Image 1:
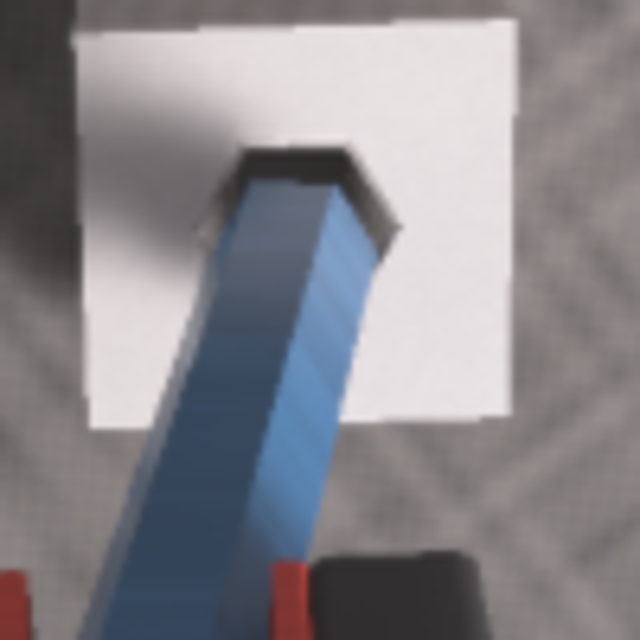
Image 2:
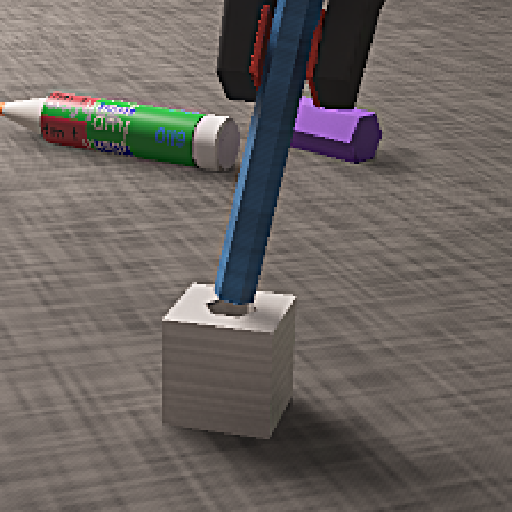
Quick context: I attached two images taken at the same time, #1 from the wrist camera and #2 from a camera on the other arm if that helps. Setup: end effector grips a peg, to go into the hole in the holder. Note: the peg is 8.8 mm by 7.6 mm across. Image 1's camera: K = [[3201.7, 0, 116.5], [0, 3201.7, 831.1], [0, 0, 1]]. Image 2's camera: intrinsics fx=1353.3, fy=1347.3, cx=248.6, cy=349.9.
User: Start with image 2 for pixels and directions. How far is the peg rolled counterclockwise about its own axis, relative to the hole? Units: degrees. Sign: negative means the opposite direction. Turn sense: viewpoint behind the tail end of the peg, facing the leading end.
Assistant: +0.4
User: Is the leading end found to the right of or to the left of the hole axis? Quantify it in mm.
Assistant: 0.4 mm right
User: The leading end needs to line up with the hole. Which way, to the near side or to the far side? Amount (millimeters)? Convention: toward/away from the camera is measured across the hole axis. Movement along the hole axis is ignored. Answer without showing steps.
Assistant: 0.6 mm to the near side
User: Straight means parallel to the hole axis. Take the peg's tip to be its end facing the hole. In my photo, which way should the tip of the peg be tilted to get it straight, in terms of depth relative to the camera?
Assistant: Away from the camera
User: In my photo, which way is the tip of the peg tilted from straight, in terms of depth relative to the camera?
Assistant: Toward the camera
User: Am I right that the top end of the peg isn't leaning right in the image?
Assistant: No
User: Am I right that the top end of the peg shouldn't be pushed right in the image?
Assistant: Yes
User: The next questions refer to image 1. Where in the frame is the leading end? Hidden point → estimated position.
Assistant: [294, 250]
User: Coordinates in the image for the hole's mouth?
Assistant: [296, 230]
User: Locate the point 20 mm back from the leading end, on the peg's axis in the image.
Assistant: [249, 409]
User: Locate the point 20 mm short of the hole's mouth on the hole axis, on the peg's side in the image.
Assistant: [320, 333]
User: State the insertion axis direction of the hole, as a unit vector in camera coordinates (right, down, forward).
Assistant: [0.00, -0.41, 0.91]
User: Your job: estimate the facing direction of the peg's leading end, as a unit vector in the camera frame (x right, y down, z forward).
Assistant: [0.15, -0.53, 0.84]
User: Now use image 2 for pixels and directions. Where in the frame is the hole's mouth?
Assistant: [231, 307]
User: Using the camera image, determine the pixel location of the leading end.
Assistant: [233, 298]
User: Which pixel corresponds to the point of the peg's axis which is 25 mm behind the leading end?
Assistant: [259, 181]
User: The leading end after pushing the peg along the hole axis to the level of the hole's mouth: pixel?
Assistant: [232, 306]
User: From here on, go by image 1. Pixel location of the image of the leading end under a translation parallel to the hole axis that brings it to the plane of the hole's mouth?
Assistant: [293, 242]
